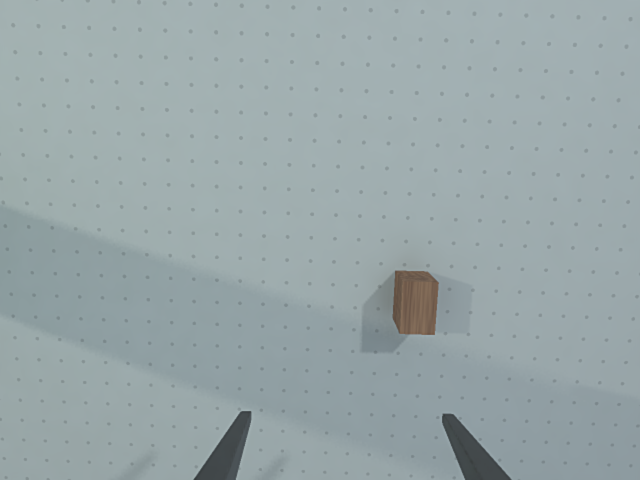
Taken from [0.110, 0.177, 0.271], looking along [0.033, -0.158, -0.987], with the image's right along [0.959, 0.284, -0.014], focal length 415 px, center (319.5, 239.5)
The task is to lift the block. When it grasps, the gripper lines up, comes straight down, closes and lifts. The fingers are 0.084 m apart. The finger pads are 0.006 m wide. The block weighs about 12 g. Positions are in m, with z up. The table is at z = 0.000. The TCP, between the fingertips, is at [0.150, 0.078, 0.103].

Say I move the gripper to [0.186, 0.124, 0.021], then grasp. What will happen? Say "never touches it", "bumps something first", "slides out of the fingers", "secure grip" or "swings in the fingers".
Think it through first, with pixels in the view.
Open fingertips: [350, 290] and [485, 291]
Their height above the table: 0.021 m
Way in: clear.
The fingers overlap it by 0.007 m from their tips.
Width at the pads: 0.021 m
Once gripped, the pads press on it head-on.
Weight: about 12 g
Center of mass: [414, 301], 0.009 m horizontally from the middle of where it's gripped
The pads can hold that.
Answer: secure grip

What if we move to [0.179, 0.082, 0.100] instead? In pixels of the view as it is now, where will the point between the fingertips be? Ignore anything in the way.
[411, 420]
